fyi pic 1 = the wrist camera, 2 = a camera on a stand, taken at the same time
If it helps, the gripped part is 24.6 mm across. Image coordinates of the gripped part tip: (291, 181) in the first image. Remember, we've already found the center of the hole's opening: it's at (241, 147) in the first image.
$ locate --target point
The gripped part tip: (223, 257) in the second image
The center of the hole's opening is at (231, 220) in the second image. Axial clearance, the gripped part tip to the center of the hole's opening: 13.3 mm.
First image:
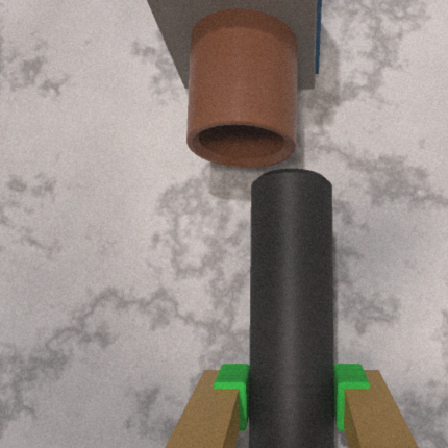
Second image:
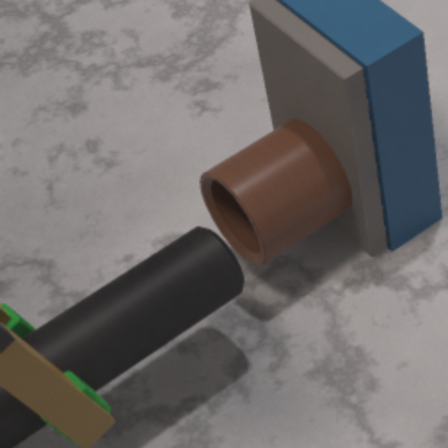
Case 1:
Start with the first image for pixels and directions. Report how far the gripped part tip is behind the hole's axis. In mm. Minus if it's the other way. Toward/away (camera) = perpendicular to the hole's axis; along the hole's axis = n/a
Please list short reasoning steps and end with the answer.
The first image: tip at (291, 181), hole at (241, 147)
The second image: tip at (223, 257), hole at (231, 220)
Let g be the gap along the axis, d the offset away from the first image's camera, and s the offset to the right in the first image
s ≈ 15.7 mm
In the first image it looks 8.8 mm out along the axis: 0.92 g + 0.4 d - 0.02 s = 8.8
In the second image it looks 8.2 mm across the axis (down is positive): 0.59 d + 0.81 s = 8.2
Solving: g = 13.2 mm, d = -7.7 mm
Answer: -7.7
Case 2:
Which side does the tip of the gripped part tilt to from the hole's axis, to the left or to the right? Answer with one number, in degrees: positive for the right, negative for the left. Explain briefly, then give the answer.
Tip at (291, 181)
50 mm back along its center line: (291, 347)
If it were straight, that would be at (288, 347)
The difference has a component of 3.0 px to the right
At about 3.42 px/mm, that's 3.0 / 3.42 = 0.9 mm
Its rear end leans asin(0.9 / 50) = 1° that way, so its tip points to the left
Answer: -1
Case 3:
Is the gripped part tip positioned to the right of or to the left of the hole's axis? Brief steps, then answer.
Tip at (291, 181), hole at (241, 147)
Gap along the axis ≈ 13.3 mm
Pushed straight in, it lands at (292, 139)
Its miss has a component of 50.5 px to the right
Scale that way ≈ 3.22 px/mm
Offset = 50.5 / 3.22 = 15.7 mm
Answer: right
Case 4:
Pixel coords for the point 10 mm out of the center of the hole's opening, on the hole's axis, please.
(240, 178)
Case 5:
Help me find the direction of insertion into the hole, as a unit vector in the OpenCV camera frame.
[0.02, -0.99, 0.11]
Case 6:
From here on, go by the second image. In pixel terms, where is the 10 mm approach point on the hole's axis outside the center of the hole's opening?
(205, 236)
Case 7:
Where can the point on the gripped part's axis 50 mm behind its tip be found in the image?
(83, 349)
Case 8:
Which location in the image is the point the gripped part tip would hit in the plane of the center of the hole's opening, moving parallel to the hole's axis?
(259, 234)
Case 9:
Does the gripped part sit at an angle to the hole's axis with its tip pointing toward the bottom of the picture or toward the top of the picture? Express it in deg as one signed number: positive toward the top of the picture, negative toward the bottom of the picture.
1
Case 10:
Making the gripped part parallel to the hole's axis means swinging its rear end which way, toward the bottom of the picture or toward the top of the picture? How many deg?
up, 1°
